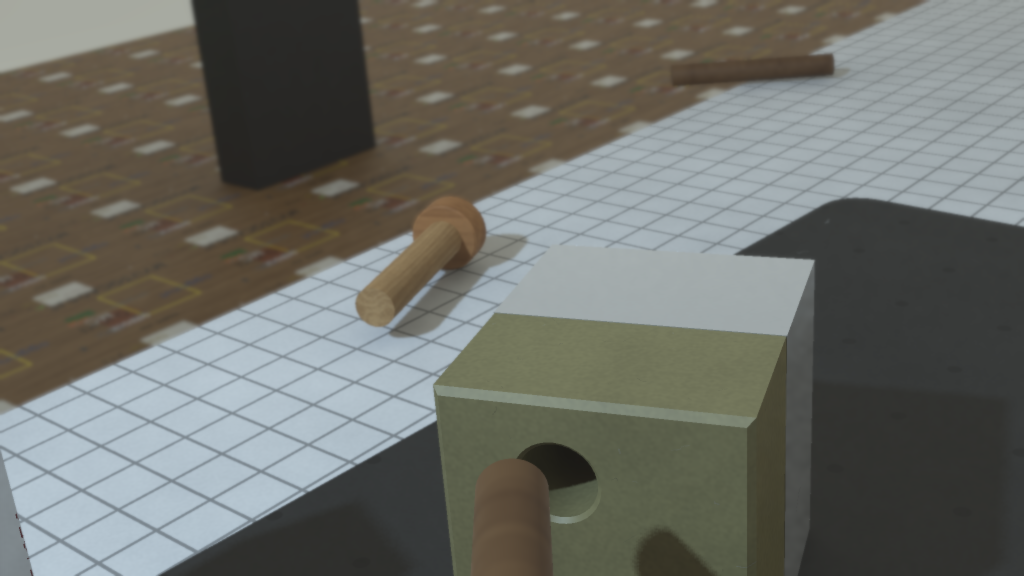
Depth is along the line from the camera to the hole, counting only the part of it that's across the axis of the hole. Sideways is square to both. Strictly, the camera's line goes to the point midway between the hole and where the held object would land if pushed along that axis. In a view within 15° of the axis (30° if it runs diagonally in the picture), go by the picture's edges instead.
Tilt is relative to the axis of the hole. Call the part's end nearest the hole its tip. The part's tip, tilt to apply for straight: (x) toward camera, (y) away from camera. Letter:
x

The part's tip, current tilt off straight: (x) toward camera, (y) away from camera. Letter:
y

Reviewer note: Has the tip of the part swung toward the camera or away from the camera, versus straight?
The tip has swung 12° away from the camera.

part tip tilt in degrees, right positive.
-16

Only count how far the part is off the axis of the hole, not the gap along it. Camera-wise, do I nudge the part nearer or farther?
farther

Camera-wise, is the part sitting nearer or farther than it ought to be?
nearer

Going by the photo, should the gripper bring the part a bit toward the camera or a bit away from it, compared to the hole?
A bit away from the camera, 9.9 mm.
